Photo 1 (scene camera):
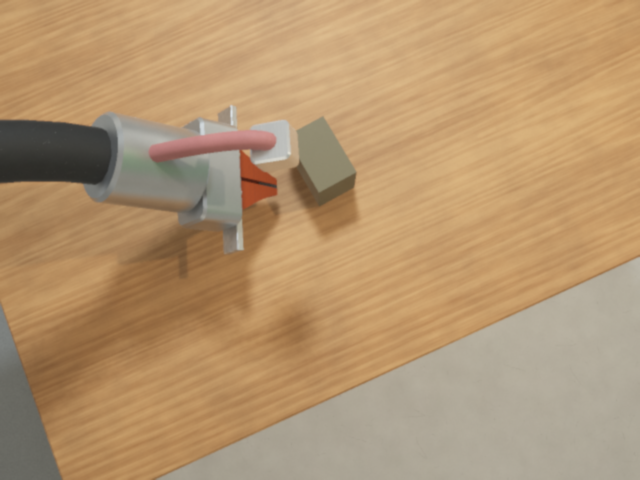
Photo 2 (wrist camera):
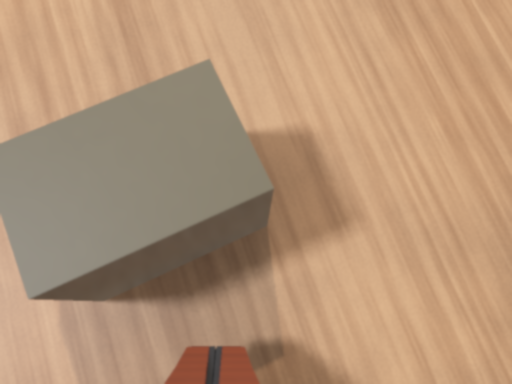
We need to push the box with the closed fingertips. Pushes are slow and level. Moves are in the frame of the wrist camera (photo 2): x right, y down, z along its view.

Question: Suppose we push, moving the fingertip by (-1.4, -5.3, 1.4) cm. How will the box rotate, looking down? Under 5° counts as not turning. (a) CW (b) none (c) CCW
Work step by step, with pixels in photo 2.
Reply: The push goes from (216, 350) to (173, 161).
In photo 2, it goes mostly up.
The center of mass is at (149, 195).
The push's line passes right of the center of mass.
Pushing up, right of the center of mass, turns it counterclockwise.
Answer: c

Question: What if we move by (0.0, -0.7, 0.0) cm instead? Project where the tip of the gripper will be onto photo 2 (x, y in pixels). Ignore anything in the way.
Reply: (216, 324)

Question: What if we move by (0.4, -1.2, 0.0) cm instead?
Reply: (230, 307)

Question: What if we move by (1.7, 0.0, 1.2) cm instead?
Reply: (274, 335)
